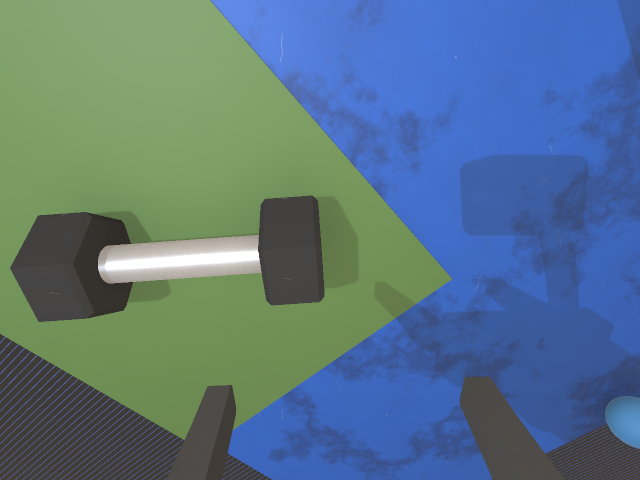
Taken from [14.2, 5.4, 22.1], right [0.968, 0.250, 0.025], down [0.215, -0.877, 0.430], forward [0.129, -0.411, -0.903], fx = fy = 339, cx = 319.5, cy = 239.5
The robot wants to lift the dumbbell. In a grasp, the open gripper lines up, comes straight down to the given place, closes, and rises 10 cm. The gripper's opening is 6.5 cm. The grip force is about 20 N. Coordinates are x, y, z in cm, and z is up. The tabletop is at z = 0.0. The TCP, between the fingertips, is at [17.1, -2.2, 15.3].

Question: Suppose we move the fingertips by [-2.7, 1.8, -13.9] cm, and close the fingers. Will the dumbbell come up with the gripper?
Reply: No.

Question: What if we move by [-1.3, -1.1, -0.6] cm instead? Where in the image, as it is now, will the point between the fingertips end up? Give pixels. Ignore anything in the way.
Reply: [297, 396]
